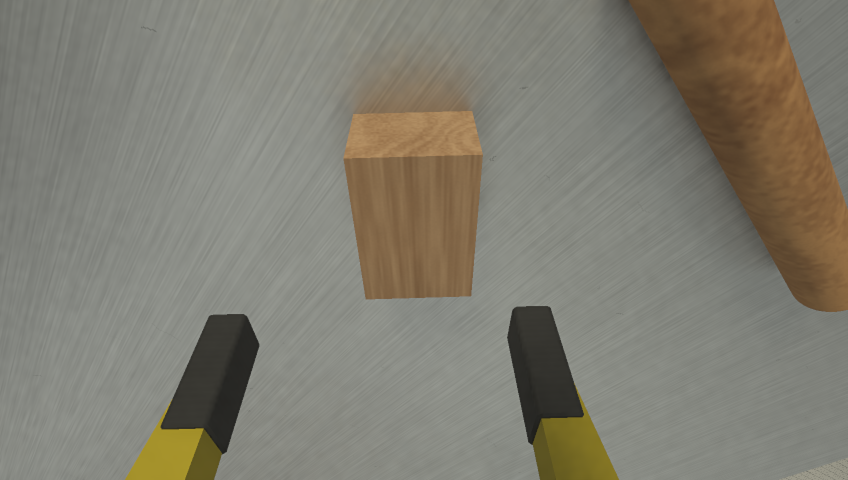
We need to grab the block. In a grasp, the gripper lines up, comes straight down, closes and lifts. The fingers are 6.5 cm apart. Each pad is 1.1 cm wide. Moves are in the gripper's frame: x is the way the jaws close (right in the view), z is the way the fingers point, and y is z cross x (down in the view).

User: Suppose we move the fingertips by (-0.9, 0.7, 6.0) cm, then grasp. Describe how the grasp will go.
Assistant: A finger hits the block on the way in.

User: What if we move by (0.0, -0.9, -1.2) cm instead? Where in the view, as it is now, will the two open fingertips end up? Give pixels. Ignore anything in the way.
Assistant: (228, 347) and (523, 339)

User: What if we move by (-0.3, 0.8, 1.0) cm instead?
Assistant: (259, 318) and (488, 312)

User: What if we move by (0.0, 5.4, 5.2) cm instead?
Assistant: (320, 309) and (473, 305)

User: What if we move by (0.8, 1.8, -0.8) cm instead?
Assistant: (294, 393) and (536, 386)

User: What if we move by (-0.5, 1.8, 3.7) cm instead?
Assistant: (283, 275) and (470, 270)

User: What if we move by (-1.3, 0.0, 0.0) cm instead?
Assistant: (202, 331) and (457, 324)

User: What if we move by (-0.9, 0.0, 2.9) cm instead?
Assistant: (249, 252) and (462, 247)
